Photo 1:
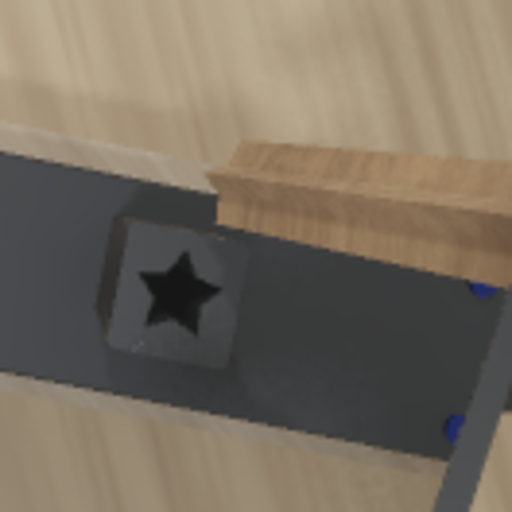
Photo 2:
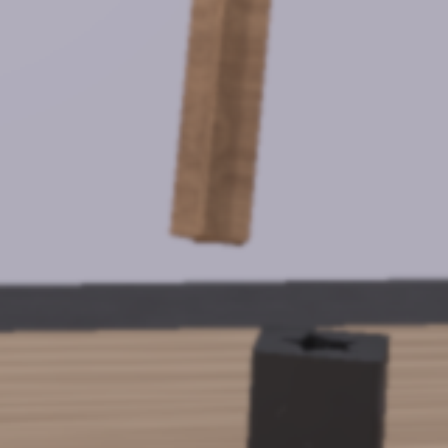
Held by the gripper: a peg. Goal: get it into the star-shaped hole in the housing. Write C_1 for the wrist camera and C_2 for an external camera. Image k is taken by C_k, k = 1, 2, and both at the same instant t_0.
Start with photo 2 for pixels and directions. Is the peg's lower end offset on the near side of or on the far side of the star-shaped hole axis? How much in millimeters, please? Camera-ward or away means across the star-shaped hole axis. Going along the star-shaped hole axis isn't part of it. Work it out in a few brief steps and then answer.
Tip at (212, 240), star-shaped hole at (321, 342)
Gap along the axis ≈ 11.2 mm
Pushed straight in, it lands at (207, 326)
Its miss has a component of 8.8 px to the far side
Scale that way ≈ 1.78 px/mm
Offset = 8.8 / 1.78 = 4.9 mm
Answer: 4.9 mm to the far side
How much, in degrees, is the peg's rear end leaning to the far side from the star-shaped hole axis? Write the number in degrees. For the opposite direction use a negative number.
19
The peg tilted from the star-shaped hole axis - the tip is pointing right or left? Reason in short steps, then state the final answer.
Tip at (212, 240)
20 mm back along its center line: (226, 85)
If it were straight, that would be at (220, 84)
The difference has a component of 5.8 px right
At about 7.87 px/mm, that's 5.8 / 7.87 = 0.7 mm
Its rear end leans asin(0.7 / 20) = 2° that way, so its tip points left
Answer: Left
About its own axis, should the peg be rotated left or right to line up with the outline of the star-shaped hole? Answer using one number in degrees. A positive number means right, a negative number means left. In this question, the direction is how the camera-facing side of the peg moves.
-11
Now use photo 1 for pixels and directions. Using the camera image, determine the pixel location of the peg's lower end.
(240, 186)
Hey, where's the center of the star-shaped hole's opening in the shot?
(178, 295)
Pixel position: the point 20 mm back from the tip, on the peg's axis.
(326, 199)
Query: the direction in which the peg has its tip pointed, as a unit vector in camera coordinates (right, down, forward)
[-0.33, 0.02, 0.94]
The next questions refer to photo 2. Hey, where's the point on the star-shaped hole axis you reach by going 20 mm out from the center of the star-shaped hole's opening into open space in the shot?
(330, 186)
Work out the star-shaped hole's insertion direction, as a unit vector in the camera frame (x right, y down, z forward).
[-0.04, 0.99, 0.09]
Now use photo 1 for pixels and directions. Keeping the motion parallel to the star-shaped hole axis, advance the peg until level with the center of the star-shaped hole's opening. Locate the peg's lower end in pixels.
(228, 186)
